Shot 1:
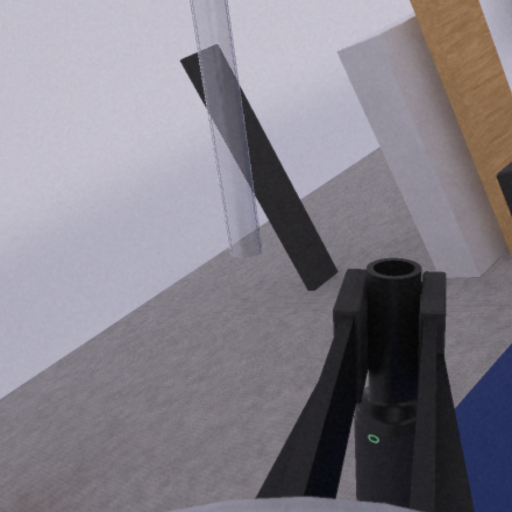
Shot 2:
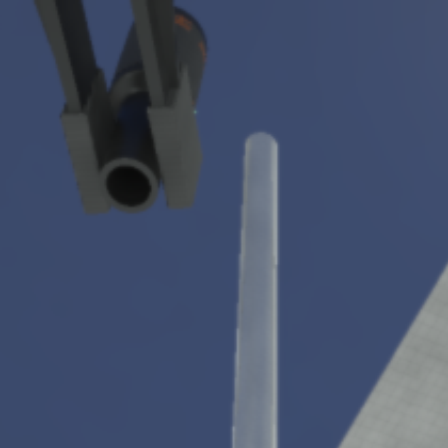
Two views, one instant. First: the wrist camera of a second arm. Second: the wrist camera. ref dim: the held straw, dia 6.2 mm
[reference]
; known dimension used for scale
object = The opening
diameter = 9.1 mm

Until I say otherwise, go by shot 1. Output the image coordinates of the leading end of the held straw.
(246, 252)
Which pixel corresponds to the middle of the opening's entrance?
(394, 268)
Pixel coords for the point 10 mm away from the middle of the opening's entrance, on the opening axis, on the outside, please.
(394, 223)
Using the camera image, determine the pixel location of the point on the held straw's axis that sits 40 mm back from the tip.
(214, 35)
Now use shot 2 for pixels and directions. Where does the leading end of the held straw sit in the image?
(261, 147)
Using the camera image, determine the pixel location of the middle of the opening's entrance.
(128, 186)
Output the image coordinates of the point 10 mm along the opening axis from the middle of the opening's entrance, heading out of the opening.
(121, 210)
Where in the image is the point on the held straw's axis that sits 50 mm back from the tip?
(257, 286)
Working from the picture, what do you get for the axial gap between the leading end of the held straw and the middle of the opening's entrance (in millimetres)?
6.1 mm
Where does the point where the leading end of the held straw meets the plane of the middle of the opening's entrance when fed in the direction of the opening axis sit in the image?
(263, 133)
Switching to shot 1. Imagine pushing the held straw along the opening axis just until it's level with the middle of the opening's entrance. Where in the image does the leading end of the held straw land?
(249, 280)
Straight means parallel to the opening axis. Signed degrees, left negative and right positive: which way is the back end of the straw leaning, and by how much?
-3°
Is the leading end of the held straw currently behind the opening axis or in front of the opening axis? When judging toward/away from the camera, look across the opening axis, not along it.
In front
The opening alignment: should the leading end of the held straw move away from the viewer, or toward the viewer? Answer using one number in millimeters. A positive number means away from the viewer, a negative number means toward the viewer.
4.1
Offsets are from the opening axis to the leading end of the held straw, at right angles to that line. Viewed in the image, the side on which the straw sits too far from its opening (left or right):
Left
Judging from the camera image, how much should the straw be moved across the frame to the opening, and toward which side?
29.8 mm toward the right
